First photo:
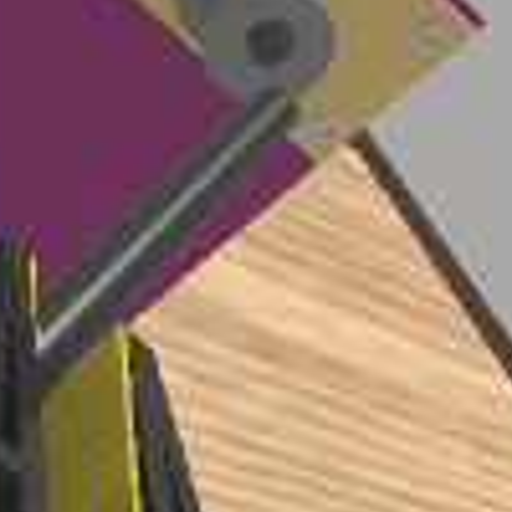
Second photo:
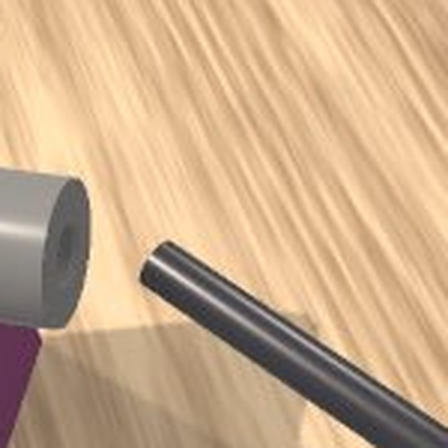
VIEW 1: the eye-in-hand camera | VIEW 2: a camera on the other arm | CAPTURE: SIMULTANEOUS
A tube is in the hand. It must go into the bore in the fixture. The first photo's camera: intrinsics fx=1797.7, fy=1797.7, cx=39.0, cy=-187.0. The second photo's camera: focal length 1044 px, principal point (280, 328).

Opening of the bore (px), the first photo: (268, 45)
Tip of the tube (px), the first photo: (275, 109)
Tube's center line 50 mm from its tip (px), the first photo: (183, 201)
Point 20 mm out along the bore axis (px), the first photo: (291, 112)
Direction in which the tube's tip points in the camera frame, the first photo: [0.34, -0.06, 0.94]
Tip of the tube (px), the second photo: (156, 262)
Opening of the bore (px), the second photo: (68, 254)
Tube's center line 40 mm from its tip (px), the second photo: (407, 434)
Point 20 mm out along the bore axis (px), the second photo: (220, 275)
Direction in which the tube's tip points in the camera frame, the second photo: [-0.80, -0.55, 0.24]
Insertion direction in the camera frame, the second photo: [-0.99, -0.14, 0.09]
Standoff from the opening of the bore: 10.6 mm
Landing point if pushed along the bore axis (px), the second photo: (79, 251)
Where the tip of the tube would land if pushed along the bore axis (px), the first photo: (263, 74)
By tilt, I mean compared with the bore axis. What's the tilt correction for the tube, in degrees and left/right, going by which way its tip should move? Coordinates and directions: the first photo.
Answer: 15° left
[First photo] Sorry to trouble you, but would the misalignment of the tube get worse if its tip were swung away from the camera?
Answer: Yes
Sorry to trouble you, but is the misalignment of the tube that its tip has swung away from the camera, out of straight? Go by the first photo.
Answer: Yes
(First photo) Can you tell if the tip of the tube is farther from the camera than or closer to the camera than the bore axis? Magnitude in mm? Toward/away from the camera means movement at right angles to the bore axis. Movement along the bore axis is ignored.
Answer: Farther, 4.4 mm
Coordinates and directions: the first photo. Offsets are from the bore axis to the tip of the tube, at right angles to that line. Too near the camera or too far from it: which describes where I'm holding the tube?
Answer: Too far from it.
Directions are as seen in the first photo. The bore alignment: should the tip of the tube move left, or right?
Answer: Right
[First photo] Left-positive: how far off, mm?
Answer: 2.1 mm
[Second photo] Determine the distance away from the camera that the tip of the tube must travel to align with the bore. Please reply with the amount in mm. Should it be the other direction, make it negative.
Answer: -4.8
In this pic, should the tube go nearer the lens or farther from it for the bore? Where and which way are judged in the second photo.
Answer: Nearer
